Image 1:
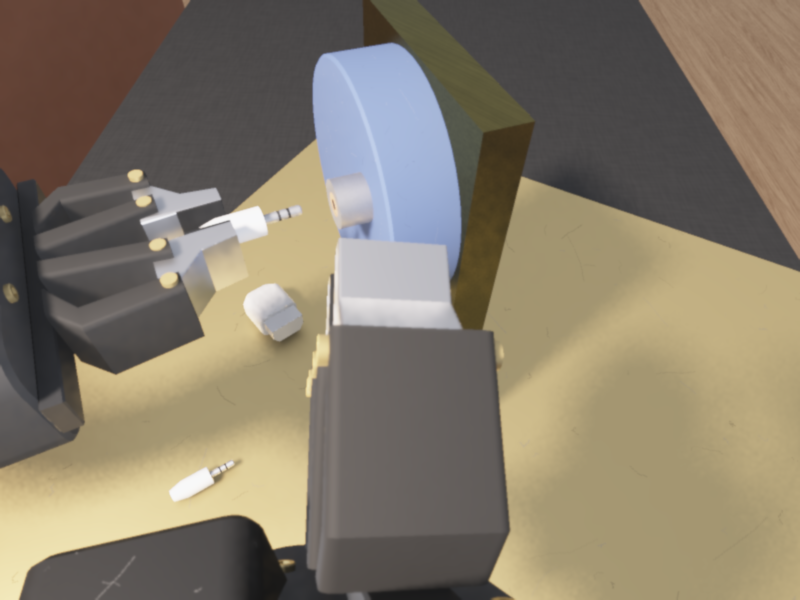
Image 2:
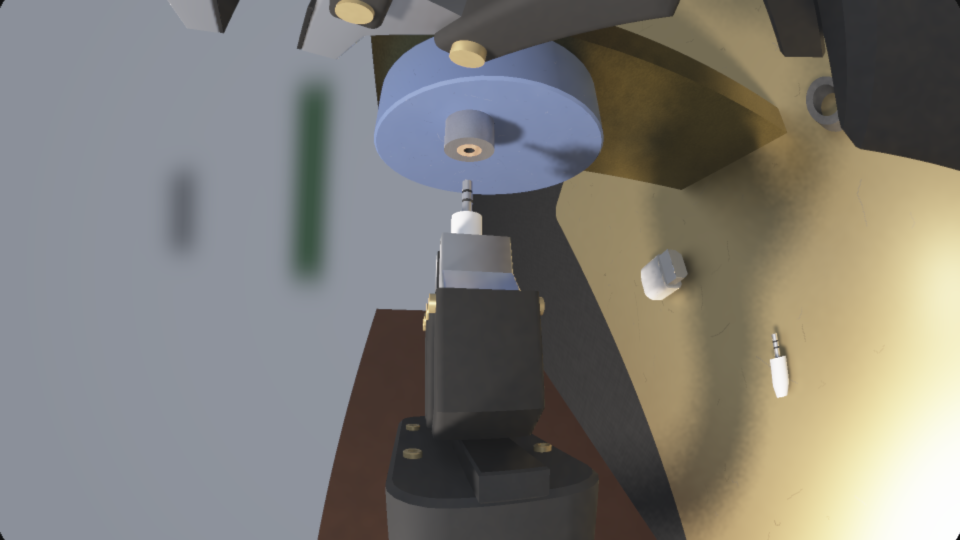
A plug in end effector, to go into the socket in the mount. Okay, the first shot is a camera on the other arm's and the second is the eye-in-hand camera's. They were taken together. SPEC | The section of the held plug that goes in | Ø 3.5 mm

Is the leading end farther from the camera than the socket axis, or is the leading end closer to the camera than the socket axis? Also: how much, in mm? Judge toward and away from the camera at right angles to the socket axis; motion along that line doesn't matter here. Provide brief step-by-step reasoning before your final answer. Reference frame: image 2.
Image 2: leading end at (467, 181), socket at (469, 150)
Image 1: leading end at (300, 209), socket at (333, 204)
Let g be the gap along the axis, d the offset away from image 2's camera, and s the offset to the right in image 2
s ≈ -0.4 mm
In image 2 it looks 10.8 mm out along the axis: 0.87 g + 0.49 d = 10.8
In image 1 it looks -1.0 mm across the axis (down is positive): -0.54 d + 0.84 s = -1.0
Solving: g = 11.7 mm, d = 1.2 mm
Answer: 1.2 mm farther
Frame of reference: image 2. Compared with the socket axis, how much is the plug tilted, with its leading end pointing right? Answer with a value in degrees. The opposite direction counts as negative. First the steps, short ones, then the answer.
Leading end at (467, 181)
10 mm back along its center line: (467, 206)
If it were straight, that would be at (466, 207)
The difference has a component of 0.1 px right
At about 2.96 px/mm, that's 0.1 / 2.96 = 0.0 mm
Its back end leans asin(0.0 / 10) = 0° that way
Answer: 0
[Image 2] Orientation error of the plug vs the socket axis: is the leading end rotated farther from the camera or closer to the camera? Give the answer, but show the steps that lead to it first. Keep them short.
If it were straight, the plug would be seen about 66° from end-on
It's seen about 60° from end-on
Its back end leans 66 - 60 = 6° closer to the camera, so its leading end points farther from the camera
Answer: Farther
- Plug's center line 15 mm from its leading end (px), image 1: (259, 221)
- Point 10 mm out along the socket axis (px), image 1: (306, 211)
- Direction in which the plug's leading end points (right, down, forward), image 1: [0.89, -0.33, 0.31]
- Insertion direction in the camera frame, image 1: [0.93, -0.27, 0.25]
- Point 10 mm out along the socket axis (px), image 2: (468, 175)
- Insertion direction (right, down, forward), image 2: [0.01, -0.99, 0.16]
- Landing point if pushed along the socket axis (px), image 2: (468, 152)
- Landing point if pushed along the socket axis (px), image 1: (332, 201)
